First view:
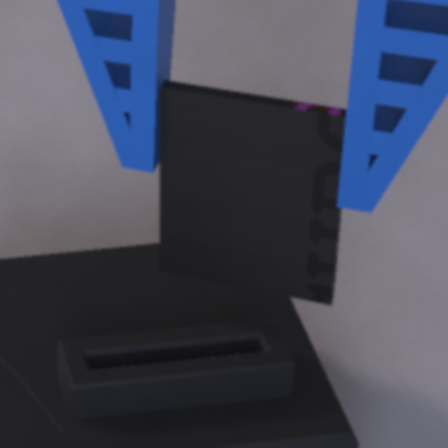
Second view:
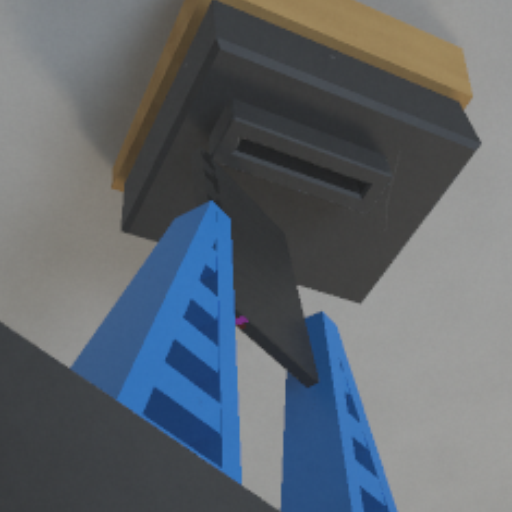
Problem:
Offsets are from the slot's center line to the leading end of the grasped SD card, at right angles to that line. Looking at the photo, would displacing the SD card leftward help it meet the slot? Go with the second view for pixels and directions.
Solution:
No

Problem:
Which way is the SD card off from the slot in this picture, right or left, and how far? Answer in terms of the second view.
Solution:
Left, 11.3 mm

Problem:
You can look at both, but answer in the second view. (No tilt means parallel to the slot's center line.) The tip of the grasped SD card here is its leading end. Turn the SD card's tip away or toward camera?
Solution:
away

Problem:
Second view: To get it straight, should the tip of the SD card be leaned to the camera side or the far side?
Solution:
Lean it 1.9° to the far side.

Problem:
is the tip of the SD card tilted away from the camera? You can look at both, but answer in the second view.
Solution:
no

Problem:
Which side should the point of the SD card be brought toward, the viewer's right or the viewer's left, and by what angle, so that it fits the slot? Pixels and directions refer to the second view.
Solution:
The viewer's right, 2.5°

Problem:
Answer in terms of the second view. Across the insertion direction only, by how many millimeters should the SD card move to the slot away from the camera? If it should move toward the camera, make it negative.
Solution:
+2.2 mm

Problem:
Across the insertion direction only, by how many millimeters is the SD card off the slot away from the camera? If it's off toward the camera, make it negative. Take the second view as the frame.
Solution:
-2.2 mm

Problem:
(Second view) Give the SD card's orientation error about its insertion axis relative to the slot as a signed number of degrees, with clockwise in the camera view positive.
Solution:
29.4°
